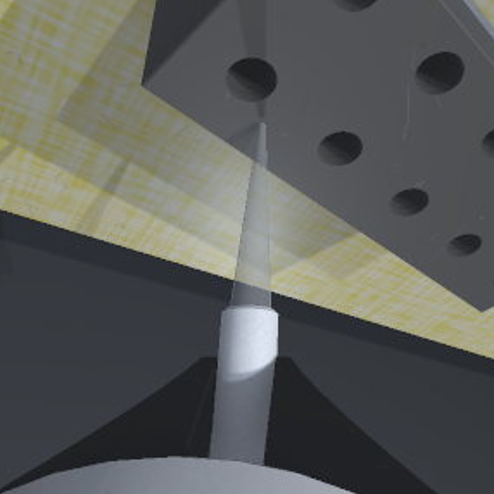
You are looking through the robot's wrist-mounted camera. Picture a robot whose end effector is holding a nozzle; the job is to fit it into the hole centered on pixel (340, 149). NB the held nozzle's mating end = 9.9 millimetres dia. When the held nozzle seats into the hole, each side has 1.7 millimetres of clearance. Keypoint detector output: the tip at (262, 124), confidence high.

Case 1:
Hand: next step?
Swing the nozzle's back end 9° to the right and 20° toward the viewer, pivoting on its tip. Shift the nozzle 20.8 mm to the right and 14.5 mm away from the viewer. Then guide it straight in.

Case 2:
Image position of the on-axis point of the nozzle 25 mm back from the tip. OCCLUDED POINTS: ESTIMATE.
(256, 209)

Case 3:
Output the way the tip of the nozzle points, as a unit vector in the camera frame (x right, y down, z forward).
[0.02, -0.92, 0.39]

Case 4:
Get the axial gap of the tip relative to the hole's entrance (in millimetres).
1.5 mm

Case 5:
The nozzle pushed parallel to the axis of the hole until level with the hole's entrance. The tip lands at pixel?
(261, 120)
